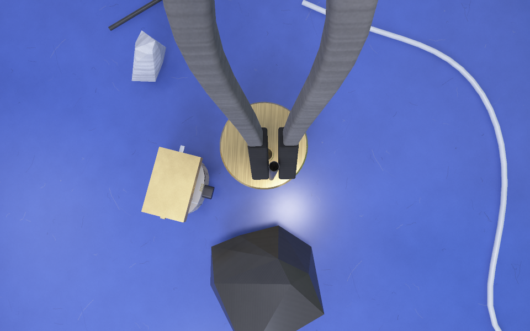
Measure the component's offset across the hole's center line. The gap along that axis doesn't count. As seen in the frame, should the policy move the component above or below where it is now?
Above

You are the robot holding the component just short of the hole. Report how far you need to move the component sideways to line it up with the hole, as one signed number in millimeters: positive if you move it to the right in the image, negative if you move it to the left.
-4.3 mm

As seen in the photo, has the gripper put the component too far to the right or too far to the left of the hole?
It has put it too far to the right.
